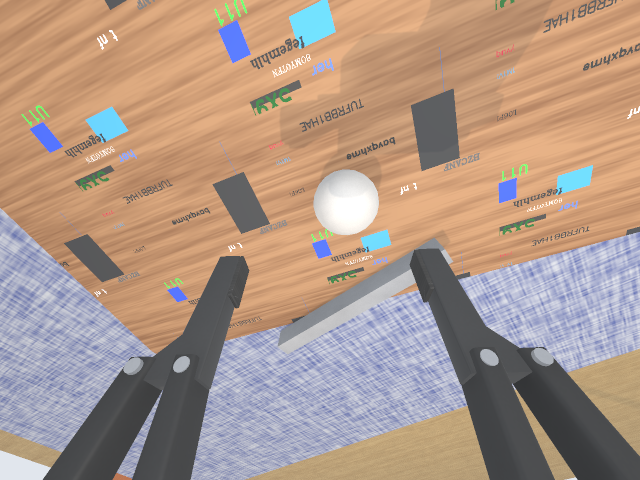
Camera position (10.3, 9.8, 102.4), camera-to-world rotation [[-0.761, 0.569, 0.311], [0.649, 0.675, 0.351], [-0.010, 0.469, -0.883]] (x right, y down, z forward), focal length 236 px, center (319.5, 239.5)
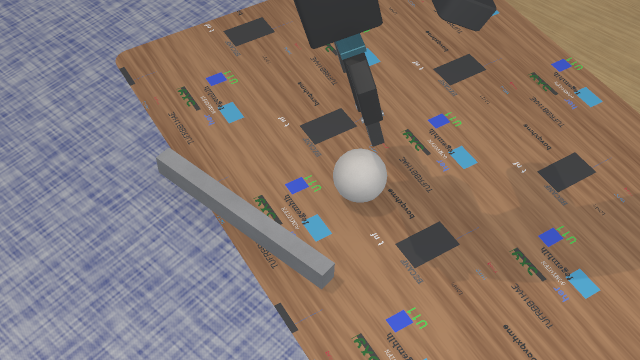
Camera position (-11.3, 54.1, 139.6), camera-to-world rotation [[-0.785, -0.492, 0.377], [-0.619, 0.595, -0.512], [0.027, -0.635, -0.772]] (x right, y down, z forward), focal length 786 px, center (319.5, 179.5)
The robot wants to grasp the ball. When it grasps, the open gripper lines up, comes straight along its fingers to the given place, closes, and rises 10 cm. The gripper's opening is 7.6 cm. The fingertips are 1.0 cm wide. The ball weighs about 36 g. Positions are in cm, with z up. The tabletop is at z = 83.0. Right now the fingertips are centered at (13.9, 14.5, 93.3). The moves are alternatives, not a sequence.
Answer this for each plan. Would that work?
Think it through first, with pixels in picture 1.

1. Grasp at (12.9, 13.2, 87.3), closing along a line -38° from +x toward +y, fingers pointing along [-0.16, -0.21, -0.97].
Open fingertips: (267, 192) and (384, 186)
Their height above the table: 4.3 cm
Way in: clear.
The fingers overlap it by 0.5 cm from their tips.
They meet a corner or a slope.
That's too steep for friction to hold.
Answer: No

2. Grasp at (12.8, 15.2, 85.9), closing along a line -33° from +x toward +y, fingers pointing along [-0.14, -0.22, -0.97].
Open fingertips: (292, 209) and (396, 197)
Their height above the table: 2.9 cm
Way in: clear.
The fingers overlap it by 2.0 cm from their tips.
Width at the pads: 4.6 cm
Once gripped, the pads press on it about 10° from head-on.
Weight: about 36 g
Center of mass: (345, 203)
The pads can hold that.
Answer: Yes
